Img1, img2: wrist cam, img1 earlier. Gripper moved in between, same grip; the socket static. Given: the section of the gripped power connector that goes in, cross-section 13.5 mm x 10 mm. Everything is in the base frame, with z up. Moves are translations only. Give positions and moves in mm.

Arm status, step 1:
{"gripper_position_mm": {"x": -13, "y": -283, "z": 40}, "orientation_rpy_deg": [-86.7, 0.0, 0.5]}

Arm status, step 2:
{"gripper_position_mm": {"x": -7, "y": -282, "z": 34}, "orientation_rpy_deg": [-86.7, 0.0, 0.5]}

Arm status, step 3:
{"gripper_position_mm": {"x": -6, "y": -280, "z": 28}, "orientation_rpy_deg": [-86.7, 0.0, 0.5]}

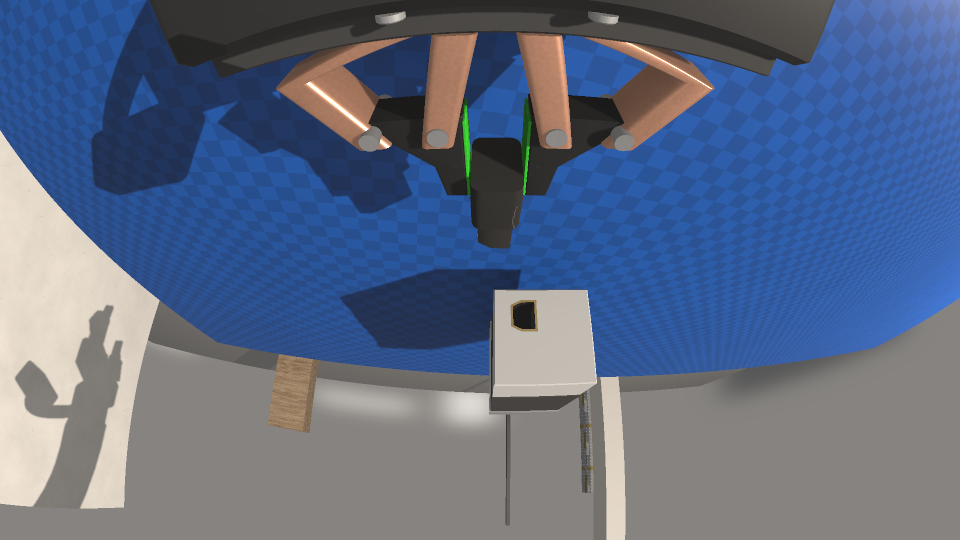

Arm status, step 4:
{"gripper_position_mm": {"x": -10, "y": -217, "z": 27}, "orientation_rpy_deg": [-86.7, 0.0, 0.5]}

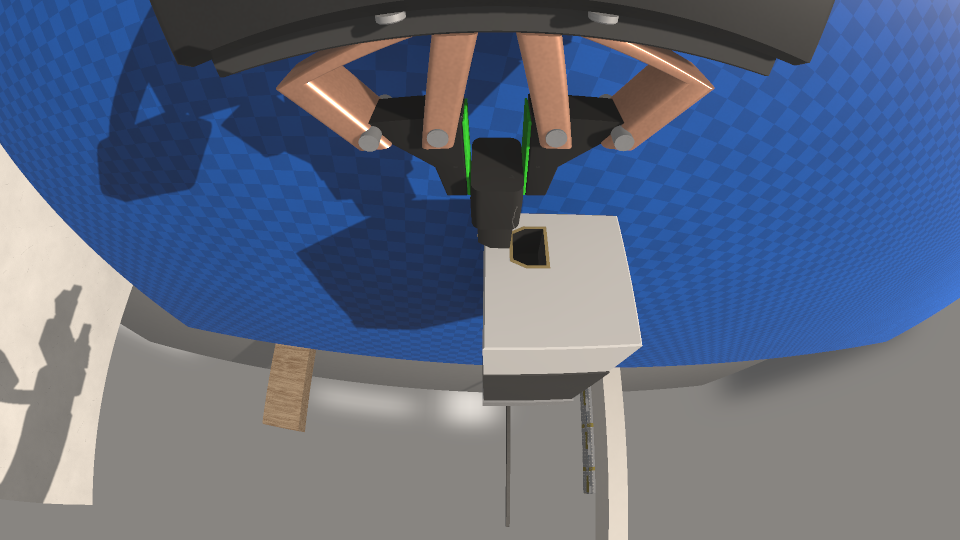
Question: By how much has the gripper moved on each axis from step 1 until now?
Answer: {"x": 3, "y": 66, "z": -13}

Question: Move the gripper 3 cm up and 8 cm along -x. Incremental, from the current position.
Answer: {"x": -80, "y": 0, "z": 30}
